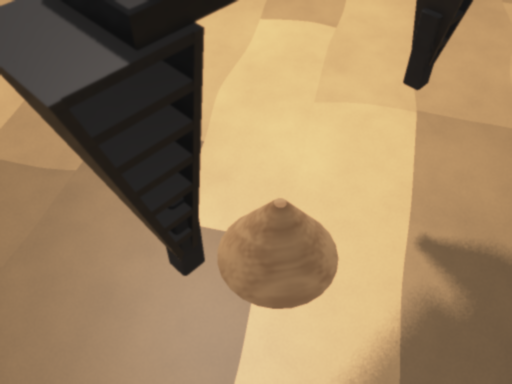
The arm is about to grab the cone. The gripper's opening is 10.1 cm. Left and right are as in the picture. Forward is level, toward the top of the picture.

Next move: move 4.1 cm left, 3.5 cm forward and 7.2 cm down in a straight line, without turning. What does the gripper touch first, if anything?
The table
